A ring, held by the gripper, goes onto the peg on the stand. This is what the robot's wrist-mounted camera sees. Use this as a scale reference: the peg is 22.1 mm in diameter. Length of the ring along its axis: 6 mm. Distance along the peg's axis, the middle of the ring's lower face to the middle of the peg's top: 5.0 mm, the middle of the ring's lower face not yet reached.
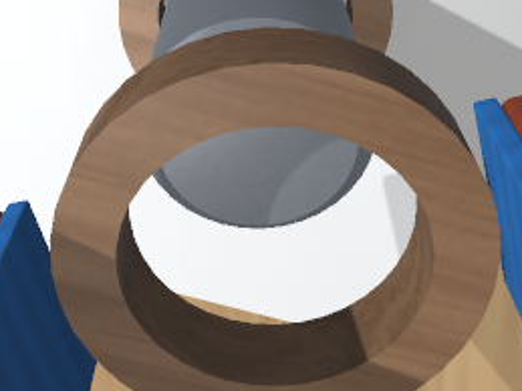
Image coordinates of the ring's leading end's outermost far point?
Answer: [276, 366]
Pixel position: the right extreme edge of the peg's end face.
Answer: [359, 138]
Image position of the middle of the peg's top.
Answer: [257, 140]
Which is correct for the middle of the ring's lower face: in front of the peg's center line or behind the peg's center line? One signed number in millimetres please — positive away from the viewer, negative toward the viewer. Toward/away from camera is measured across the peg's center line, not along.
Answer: +3.6
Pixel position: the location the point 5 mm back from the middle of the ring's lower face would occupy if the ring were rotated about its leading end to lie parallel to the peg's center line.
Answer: [274, 253]
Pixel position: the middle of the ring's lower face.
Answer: [272, 211]
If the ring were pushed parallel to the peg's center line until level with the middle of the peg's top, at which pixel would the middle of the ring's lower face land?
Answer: [271, 175]
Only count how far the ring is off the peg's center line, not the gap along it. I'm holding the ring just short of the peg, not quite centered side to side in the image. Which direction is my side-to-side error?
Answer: Rightward.
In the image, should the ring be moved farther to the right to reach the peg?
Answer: No
